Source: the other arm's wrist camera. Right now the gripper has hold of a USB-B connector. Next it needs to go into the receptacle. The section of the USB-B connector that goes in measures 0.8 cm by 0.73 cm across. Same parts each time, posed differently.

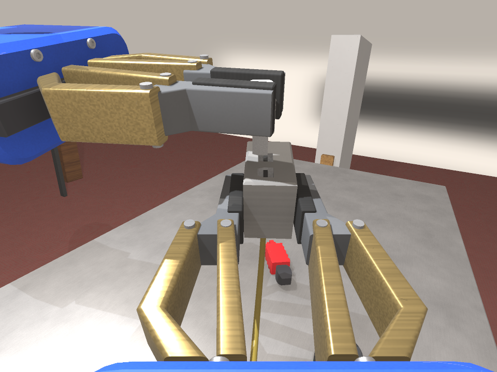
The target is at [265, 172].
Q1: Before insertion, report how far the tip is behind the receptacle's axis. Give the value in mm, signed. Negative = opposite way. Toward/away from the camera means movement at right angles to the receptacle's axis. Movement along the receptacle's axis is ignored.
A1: 10

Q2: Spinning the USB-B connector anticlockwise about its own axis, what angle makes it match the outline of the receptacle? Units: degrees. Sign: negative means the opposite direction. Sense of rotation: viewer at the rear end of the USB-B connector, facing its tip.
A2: -2
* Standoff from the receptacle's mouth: 6 mm

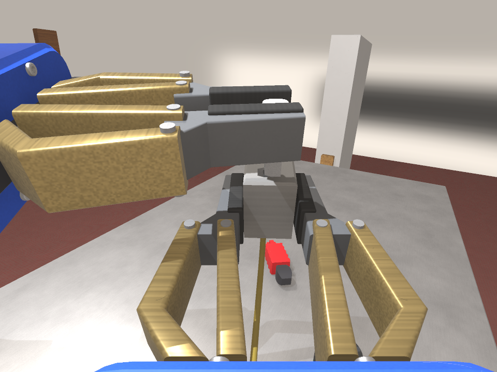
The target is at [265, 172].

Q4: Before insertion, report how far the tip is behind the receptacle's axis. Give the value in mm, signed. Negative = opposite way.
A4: -3

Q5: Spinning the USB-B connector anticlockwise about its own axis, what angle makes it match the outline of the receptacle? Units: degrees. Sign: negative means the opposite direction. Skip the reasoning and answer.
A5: -2
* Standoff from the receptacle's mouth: 3 mm

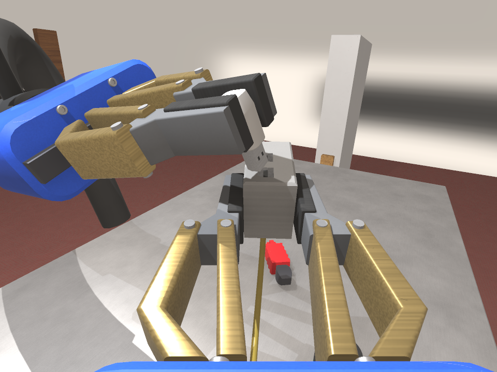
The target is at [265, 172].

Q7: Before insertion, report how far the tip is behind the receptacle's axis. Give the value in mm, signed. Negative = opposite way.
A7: -6

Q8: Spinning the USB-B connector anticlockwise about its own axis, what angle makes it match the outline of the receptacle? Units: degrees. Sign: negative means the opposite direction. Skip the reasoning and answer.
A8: 27
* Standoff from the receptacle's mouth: 7 mm

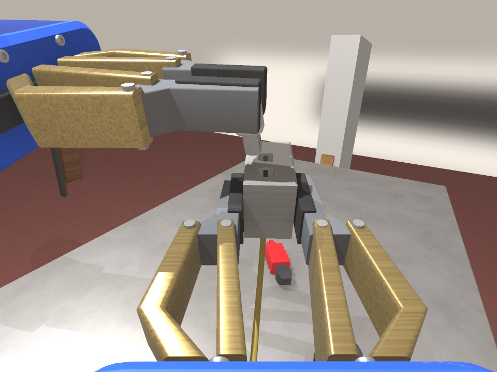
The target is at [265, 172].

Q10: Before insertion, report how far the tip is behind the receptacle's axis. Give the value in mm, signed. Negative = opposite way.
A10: 8

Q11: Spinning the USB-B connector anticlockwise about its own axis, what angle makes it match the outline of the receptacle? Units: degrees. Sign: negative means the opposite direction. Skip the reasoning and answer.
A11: 8
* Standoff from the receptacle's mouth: 7 mm

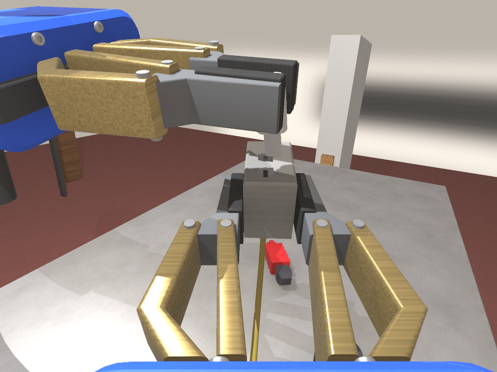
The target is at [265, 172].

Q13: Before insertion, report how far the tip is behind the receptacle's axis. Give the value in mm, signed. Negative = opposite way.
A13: -1

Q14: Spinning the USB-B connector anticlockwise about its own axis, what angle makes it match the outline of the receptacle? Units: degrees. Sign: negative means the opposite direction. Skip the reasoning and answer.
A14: 1
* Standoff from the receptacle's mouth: 11 mm

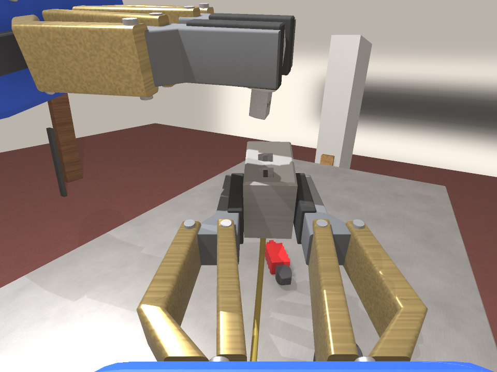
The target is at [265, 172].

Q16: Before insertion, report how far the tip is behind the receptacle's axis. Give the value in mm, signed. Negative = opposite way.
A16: 1

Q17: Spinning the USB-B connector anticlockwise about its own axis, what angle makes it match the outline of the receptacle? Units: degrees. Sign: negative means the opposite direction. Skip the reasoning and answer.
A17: 14
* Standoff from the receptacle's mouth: 29 mm

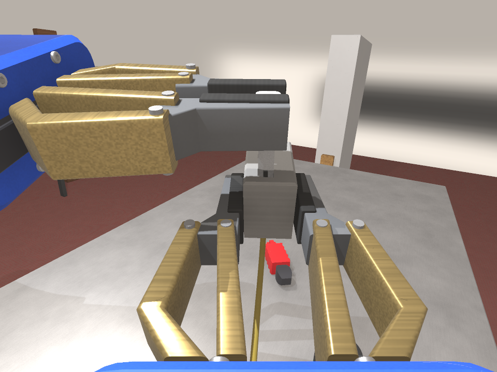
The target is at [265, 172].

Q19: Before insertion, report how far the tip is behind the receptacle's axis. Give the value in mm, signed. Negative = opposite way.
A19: 0

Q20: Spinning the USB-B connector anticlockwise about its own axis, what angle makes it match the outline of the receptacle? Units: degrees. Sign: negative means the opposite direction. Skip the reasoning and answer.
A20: 0
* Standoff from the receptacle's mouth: 4 mm

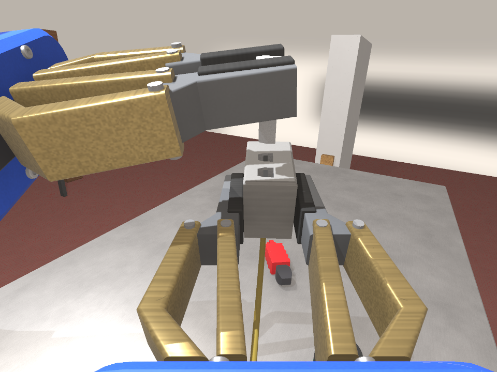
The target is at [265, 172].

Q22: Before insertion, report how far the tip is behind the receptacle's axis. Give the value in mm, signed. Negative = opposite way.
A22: 0

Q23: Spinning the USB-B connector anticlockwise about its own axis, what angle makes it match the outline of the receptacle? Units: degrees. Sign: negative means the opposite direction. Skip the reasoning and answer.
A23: 0
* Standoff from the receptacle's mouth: 17 mm
